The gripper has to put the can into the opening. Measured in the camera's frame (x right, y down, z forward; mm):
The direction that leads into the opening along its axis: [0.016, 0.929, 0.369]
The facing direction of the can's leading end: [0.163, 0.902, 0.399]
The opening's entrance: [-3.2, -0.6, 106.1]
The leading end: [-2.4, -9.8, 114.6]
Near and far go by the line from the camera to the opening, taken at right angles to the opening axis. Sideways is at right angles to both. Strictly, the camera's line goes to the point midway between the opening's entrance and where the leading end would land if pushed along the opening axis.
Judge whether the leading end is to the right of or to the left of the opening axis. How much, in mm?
Right, 1.2 mm

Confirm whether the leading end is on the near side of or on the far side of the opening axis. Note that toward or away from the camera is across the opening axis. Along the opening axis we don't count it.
Far side

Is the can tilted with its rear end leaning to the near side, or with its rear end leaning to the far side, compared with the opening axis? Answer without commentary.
Near side

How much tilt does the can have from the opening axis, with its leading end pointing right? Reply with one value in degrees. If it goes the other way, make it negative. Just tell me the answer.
9
